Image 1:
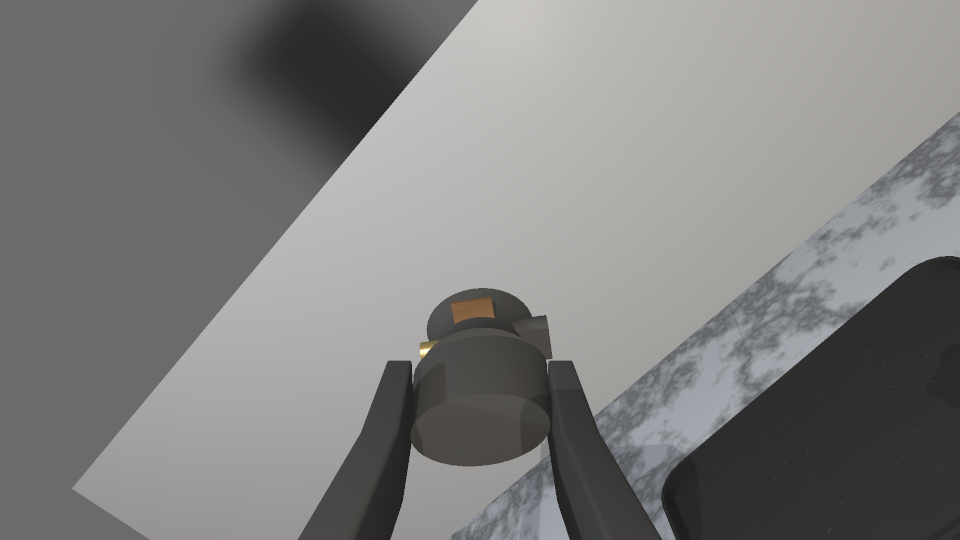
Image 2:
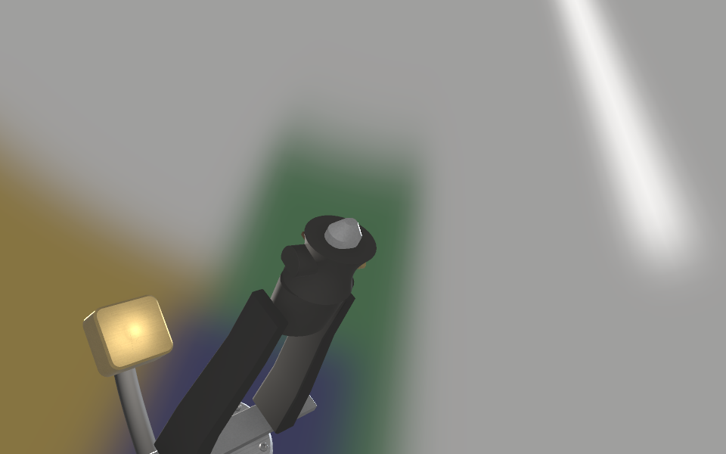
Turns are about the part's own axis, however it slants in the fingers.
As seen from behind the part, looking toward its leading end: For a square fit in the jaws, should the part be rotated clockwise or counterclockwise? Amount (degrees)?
clockwise, 9°
